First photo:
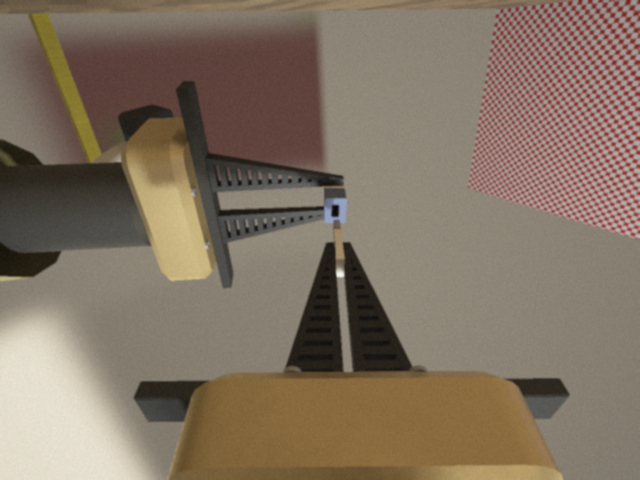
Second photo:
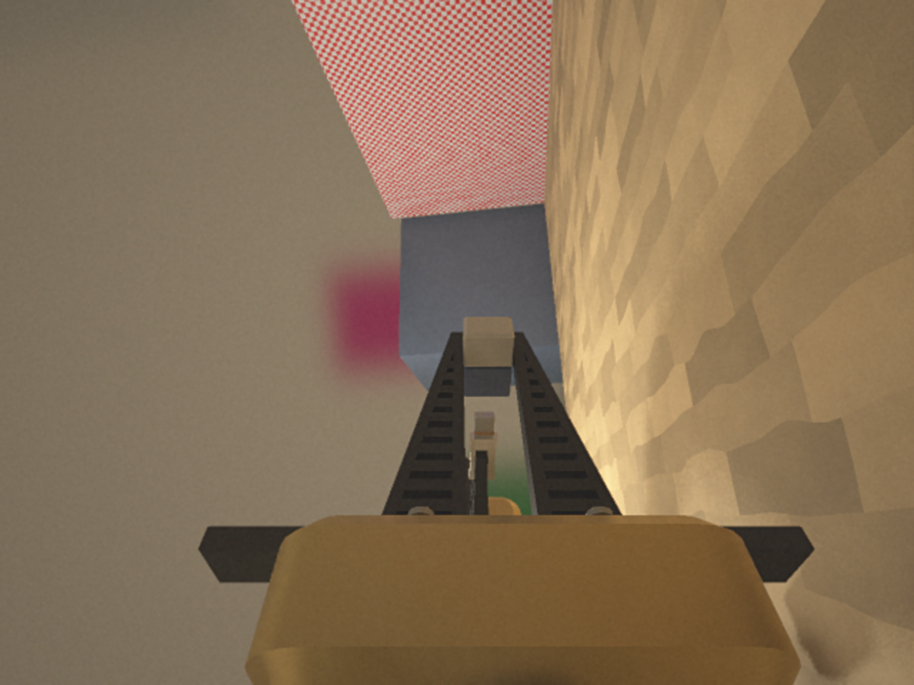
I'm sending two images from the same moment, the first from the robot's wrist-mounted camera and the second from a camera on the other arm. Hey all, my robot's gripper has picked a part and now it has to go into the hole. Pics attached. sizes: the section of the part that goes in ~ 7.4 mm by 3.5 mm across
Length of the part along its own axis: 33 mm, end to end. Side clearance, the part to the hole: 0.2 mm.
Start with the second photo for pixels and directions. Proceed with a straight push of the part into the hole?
Yes. It's lined up and straight, so guide it straight in.

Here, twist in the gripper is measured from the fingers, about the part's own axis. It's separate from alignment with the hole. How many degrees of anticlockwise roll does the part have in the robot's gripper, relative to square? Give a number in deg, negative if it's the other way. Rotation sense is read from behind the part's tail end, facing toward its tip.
0

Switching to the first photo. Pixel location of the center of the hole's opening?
(335, 211)

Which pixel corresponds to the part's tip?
(336, 225)

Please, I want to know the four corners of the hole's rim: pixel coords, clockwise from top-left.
(332, 205), (339, 205), (338, 216), (331, 216)

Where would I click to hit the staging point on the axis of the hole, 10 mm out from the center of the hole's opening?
(336, 221)

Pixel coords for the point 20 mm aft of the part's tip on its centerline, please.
(338, 249)

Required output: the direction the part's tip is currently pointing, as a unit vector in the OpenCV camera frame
[-0.01, -0.60, 0.80]

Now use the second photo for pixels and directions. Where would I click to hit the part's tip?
(484, 414)

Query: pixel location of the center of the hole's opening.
(485, 385)

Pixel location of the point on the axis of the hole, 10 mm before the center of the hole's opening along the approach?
(484, 406)

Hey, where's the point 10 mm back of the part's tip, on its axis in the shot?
(483, 434)

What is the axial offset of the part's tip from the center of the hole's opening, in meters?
0.0139

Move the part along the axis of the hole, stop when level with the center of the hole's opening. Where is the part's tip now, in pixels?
(485, 385)

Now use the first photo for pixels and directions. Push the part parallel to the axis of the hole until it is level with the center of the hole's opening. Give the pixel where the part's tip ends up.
(335, 211)
